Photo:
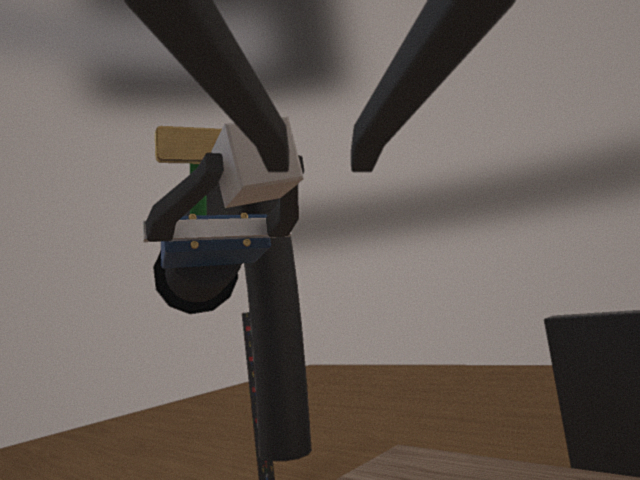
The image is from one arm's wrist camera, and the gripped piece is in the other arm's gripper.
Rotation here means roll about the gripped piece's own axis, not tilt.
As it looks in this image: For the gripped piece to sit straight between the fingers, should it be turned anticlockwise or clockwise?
clockwise
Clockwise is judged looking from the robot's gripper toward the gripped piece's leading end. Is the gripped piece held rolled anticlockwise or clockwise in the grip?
clockwise
